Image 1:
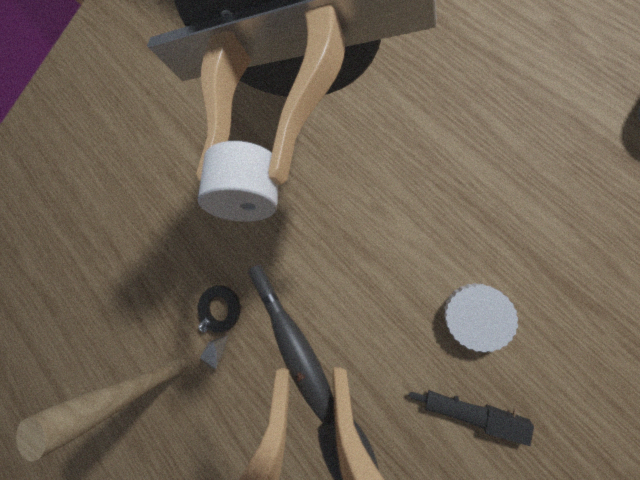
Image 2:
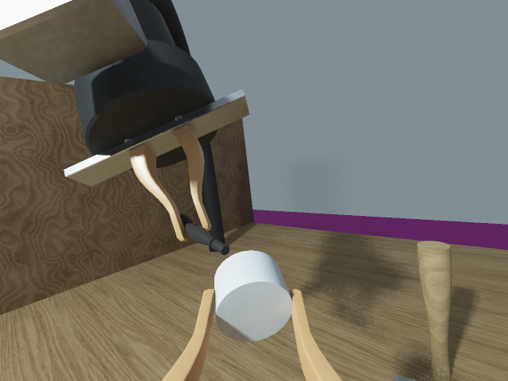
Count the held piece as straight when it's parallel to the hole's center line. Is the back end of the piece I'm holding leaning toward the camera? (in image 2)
No.

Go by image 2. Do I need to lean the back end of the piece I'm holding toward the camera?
Yes.

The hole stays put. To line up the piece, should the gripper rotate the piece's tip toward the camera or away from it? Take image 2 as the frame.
Rotate the tip 10° away from the camera.

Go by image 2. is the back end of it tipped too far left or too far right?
left

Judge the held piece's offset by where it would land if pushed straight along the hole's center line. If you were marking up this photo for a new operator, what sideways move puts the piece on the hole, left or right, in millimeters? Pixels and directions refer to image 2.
Right, 3.7 mm
